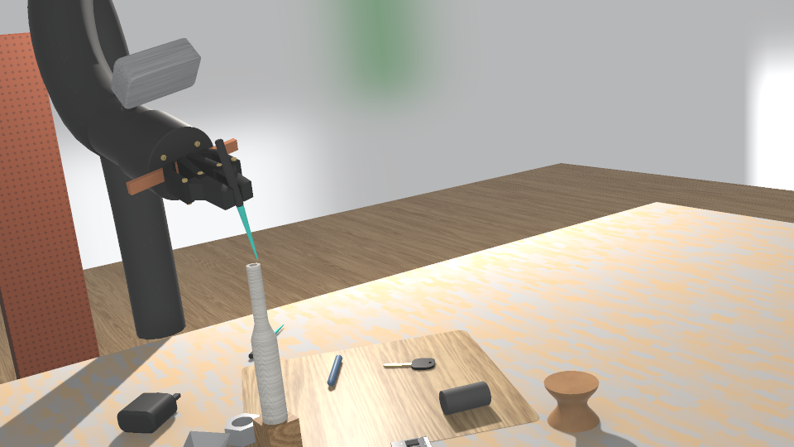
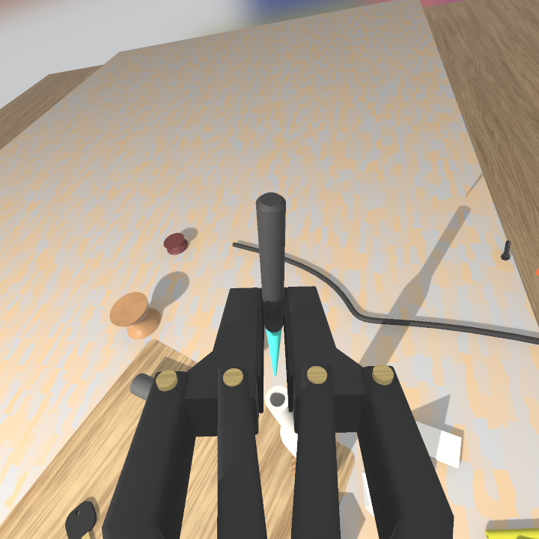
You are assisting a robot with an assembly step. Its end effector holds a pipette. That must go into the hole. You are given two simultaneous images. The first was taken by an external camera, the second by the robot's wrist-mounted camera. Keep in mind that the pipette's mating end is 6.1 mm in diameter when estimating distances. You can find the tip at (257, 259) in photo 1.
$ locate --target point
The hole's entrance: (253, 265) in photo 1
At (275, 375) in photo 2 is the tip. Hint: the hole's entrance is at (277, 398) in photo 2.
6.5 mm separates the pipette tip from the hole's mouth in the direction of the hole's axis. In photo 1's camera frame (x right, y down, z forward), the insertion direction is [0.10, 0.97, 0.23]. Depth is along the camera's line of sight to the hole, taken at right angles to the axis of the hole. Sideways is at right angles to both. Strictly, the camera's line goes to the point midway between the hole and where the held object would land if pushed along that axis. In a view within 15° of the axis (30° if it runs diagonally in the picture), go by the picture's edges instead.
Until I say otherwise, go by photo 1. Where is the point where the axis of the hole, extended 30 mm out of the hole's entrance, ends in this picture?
(248, 230)
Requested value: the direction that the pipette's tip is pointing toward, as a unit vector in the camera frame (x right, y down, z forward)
[0.23, 0.91, 0.34]
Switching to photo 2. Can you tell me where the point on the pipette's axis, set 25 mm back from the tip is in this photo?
(274, 353)
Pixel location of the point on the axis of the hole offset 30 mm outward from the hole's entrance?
(263, 375)
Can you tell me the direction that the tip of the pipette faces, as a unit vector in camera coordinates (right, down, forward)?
[0.01, 0.64, 0.77]
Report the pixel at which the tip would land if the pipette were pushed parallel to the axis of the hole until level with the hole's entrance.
(277, 380)
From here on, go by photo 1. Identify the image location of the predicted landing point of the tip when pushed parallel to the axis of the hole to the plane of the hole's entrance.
(258, 266)
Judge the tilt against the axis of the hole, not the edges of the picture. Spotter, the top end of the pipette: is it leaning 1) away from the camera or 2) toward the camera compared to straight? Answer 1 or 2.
2
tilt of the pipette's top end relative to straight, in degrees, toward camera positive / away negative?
+5°
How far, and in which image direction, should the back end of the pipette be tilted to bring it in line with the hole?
9° to the right
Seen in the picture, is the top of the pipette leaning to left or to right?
left
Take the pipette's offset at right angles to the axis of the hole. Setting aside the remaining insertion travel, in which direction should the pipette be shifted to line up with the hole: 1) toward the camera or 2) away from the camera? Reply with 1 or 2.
2
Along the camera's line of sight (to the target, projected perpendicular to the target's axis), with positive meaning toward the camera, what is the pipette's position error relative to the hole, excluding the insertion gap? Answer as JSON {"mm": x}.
{"mm": 8}
